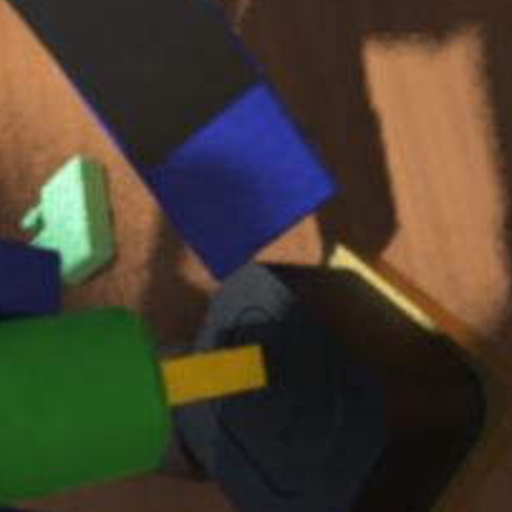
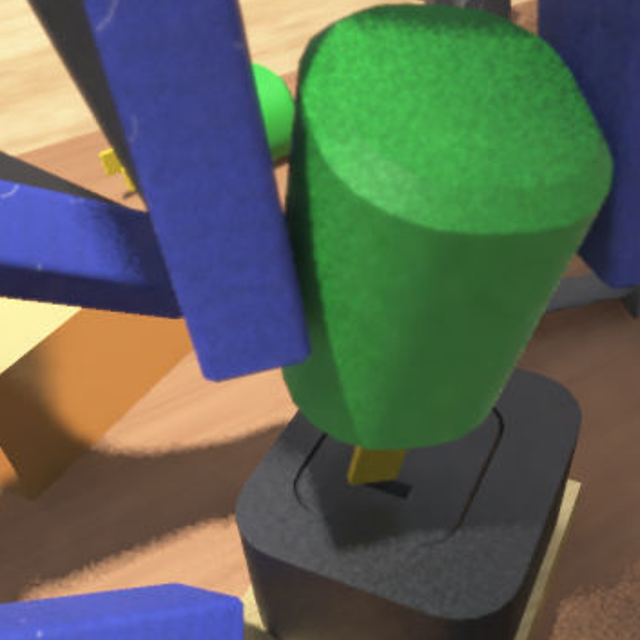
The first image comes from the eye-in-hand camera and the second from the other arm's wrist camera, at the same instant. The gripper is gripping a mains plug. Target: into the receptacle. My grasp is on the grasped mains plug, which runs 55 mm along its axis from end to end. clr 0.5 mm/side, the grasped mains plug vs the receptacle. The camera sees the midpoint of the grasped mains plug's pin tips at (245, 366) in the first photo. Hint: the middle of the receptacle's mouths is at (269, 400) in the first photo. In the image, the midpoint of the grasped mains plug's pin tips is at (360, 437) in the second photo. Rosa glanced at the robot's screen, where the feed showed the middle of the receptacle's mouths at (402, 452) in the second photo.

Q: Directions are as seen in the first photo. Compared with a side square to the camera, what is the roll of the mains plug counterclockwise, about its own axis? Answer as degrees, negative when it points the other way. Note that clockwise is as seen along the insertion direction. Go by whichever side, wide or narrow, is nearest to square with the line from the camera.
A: -3
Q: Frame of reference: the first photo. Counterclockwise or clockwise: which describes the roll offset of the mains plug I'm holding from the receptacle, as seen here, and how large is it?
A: Counterclockwise, 38°.
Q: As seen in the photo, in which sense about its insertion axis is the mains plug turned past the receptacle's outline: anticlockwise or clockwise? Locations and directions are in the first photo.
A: anticlockwise
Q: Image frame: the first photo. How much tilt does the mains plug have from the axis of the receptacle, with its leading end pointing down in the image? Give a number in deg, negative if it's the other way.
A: -7
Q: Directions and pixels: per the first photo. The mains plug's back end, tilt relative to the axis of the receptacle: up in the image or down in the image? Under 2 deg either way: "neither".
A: down
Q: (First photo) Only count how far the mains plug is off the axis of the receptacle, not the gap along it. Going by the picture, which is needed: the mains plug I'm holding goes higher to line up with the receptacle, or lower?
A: lower
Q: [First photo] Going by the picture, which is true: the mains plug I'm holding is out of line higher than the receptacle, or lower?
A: higher
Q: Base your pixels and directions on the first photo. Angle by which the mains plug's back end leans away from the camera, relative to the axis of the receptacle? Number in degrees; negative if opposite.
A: 14
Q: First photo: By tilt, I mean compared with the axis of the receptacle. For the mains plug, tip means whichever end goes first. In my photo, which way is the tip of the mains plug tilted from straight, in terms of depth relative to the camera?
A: Toward the camera
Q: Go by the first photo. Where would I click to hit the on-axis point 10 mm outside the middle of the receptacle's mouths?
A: (222, 404)
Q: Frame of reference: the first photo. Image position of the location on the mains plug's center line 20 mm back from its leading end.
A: (129, 388)
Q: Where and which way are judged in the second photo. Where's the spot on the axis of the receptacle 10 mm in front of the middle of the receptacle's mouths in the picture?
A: (403, 402)
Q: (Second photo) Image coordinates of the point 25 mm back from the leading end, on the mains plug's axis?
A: (395, 322)
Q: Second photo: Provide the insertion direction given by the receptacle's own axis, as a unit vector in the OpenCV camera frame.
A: [-0.02, 0.67, 0.74]
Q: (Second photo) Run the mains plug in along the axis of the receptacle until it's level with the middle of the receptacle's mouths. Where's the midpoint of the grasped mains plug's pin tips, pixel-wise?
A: (361, 461)
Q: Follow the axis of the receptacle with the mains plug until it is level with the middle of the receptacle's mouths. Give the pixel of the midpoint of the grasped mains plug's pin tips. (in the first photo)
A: (267, 365)
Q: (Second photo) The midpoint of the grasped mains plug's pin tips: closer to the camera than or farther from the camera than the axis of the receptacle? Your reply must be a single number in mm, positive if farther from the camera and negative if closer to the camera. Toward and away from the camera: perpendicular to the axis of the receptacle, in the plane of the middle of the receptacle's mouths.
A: -1.5
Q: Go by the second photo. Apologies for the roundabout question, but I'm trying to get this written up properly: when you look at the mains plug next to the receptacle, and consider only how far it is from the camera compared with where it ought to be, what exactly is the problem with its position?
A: It's too close to the camera
